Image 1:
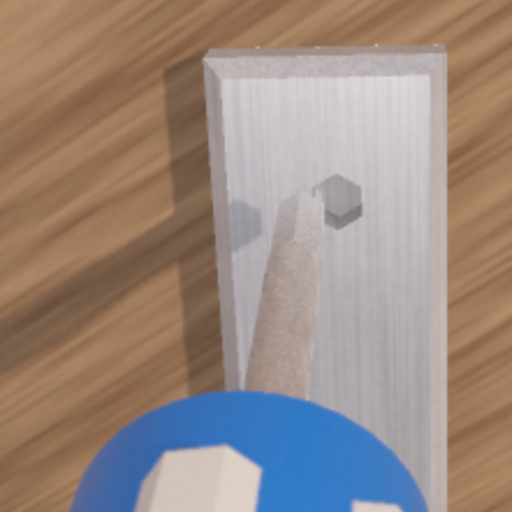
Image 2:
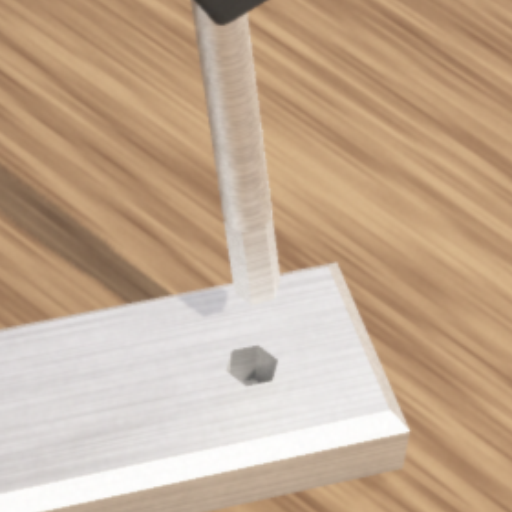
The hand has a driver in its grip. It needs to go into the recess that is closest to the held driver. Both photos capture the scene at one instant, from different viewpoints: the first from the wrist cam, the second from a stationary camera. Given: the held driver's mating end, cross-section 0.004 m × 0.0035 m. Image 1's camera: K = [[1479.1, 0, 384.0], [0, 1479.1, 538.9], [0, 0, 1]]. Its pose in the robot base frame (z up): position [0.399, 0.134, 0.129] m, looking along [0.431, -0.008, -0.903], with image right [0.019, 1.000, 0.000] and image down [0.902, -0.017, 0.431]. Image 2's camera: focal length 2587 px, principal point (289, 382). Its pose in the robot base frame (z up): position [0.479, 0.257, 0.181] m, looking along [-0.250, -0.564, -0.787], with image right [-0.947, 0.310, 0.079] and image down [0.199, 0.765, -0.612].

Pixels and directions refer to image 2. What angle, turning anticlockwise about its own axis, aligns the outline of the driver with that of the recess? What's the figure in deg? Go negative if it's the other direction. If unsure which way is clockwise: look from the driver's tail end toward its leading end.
1
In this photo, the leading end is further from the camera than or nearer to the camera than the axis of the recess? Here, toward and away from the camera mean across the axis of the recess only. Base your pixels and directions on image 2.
further
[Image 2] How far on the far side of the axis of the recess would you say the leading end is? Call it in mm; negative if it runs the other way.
2.6
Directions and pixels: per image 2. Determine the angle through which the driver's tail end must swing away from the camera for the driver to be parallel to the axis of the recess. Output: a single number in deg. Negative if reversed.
3
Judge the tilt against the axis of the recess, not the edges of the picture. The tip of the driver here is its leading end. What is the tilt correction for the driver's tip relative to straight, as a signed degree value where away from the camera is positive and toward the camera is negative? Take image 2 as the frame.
-3°
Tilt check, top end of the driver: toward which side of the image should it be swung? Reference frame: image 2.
Right
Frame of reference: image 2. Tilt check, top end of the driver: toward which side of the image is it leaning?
Left
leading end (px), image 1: (302, 213)
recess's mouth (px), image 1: (337, 202)
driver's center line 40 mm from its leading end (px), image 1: (260, 492)
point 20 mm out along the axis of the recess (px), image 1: (328, 266)
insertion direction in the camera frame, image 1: [0.00, -0.43, 0.90]
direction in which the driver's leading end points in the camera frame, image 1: [0.01, -0.57, 0.82]
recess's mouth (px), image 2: (252, 365)
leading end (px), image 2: (257, 288)
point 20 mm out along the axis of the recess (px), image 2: (269, 210)
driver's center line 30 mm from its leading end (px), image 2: (223, 42)
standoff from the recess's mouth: 7.2 mm
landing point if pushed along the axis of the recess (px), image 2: (252, 342)
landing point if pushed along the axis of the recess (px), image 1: (306, 193)
